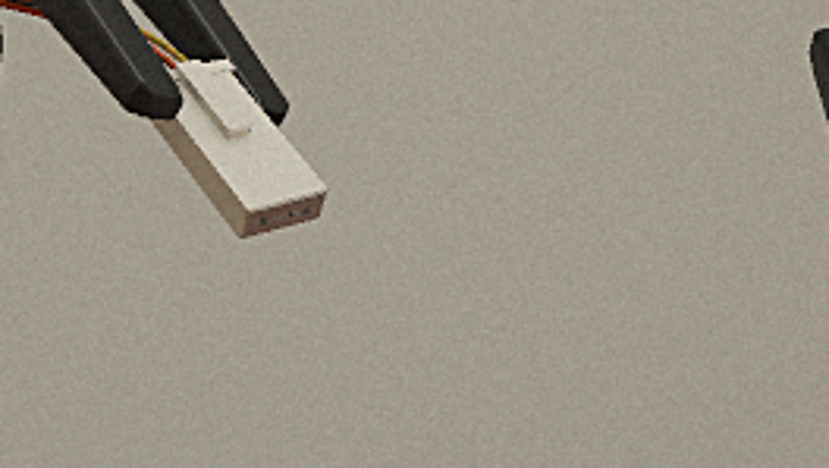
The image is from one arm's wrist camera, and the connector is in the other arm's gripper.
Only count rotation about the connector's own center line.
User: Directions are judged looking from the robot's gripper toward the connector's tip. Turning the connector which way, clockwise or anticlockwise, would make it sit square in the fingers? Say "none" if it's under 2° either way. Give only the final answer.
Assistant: anticlockwise

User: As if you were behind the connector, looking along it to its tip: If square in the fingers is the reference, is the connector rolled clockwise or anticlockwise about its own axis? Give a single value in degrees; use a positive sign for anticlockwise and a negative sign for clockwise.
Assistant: -20.3

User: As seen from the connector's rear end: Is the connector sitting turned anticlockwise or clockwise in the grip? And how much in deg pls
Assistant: clockwise, 20.3°

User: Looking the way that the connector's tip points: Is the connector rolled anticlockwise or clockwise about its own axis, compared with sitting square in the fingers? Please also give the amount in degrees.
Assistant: clockwise, 20.3°
